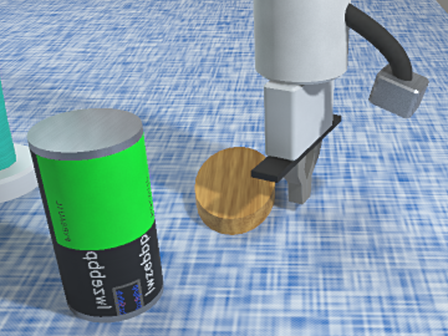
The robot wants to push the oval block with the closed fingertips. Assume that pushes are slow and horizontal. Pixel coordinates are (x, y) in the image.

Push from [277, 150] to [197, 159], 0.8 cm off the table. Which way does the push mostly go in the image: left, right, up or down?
left

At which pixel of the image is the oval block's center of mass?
[235, 186]

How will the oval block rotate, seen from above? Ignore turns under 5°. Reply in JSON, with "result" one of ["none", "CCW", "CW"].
{"result": "CCW"}
